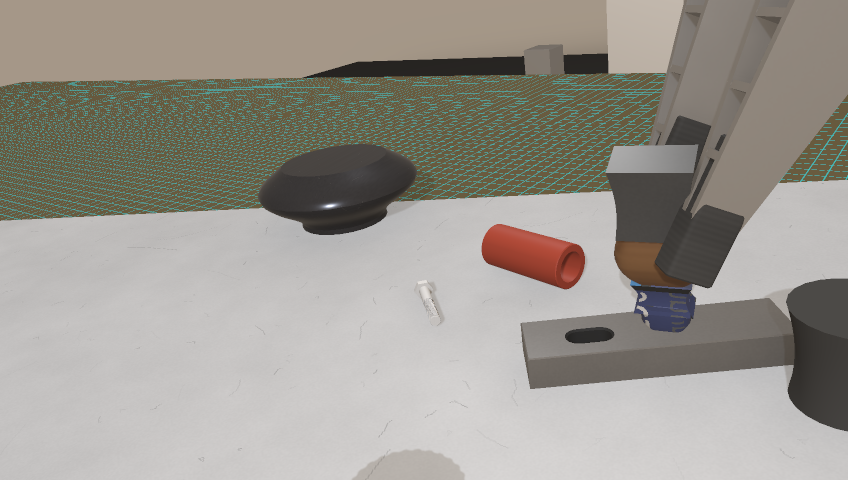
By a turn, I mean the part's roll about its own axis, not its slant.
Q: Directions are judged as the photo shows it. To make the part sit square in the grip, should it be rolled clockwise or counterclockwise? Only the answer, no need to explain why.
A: counterclockwise

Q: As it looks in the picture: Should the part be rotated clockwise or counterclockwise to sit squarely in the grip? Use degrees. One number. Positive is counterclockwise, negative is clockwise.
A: 30
